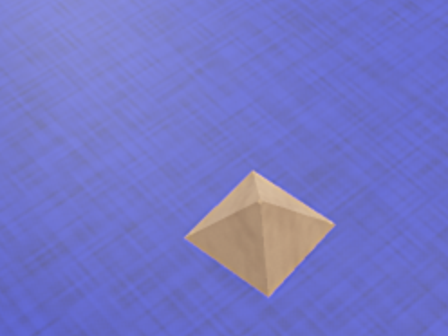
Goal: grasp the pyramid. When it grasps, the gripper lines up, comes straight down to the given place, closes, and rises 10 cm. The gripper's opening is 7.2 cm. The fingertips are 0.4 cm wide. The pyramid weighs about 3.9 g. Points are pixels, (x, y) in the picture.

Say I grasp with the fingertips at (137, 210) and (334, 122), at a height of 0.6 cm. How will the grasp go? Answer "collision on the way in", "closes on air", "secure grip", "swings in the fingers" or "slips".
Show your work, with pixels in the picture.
Way in: clear.
Between the pads: nothing. They close 0.5 cm short of it.
Answer: closes on air
